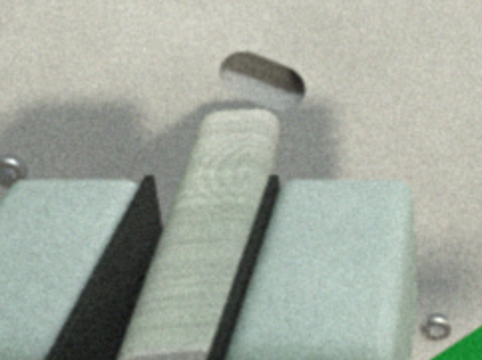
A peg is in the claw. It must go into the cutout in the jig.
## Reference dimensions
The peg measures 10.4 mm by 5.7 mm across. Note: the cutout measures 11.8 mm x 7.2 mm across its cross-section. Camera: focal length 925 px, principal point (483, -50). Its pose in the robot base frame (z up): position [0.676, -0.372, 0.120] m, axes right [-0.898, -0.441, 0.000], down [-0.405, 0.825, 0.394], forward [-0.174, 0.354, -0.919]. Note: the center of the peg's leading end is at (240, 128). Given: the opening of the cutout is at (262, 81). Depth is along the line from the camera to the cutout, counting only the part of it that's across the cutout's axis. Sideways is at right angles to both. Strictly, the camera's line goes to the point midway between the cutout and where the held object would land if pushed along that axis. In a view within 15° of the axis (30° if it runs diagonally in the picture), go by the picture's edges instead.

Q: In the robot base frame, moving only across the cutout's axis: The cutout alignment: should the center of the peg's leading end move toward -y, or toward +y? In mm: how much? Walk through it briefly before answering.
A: Move to the right ≈ 0.3 mm, along [-1.00, -0.03, 0.00]
Move away from the viewer ≈ -4.9 mm, along [-0.03, 1.00, 0.00]
y: 0.3 × -0.03 + -4.9 × 1.0 = -4.9 mm
Answer: 4.9 mm -y
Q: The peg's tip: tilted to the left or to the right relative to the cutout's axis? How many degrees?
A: 4° left
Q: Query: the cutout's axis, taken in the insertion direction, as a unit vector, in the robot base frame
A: [0.00, 0.00, -1.00]
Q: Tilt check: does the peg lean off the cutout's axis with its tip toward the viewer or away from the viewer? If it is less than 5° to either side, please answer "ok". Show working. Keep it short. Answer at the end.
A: If it were straight, the peg would be seen about 37° from end-on
It's seen about 29° from end-on
Its tail end leans 37 - 29 = 8° toward the viewer, so its tip points away from the viewer
Answer: Away
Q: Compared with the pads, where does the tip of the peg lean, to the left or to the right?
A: Left
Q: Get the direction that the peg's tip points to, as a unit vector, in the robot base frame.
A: [0.07, 0.14, -0.99]
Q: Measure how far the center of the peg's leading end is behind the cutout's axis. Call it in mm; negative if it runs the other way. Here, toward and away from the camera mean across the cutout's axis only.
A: 4.9
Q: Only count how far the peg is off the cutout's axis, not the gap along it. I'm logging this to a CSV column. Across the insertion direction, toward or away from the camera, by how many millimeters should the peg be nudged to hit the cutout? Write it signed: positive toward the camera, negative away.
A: 4.9
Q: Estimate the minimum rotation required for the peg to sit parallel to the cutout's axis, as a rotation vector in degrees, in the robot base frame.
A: [-8, 4, 0]
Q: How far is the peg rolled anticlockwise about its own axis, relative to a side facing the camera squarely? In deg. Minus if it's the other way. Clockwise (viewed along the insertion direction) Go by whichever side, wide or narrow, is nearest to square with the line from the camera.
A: 18
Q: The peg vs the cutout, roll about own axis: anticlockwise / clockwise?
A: Anticlockwise
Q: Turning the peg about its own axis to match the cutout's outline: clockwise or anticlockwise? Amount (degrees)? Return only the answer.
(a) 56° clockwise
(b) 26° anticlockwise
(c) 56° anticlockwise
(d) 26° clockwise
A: d
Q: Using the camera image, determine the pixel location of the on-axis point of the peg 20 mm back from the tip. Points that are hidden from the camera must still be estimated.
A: (217, 214)
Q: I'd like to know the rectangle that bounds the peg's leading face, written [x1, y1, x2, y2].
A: [203, 110, 277, 145]
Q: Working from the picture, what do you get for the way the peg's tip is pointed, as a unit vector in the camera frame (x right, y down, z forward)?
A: [-0.12, -0.30, 0.95]
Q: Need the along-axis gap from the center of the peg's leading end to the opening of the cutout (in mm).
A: 4.6
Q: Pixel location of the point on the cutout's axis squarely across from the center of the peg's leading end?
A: (254, 99)
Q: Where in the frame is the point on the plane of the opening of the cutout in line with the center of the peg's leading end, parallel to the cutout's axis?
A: (248, 108)
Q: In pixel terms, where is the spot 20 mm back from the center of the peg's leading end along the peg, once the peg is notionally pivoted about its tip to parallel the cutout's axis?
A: (197, 230)
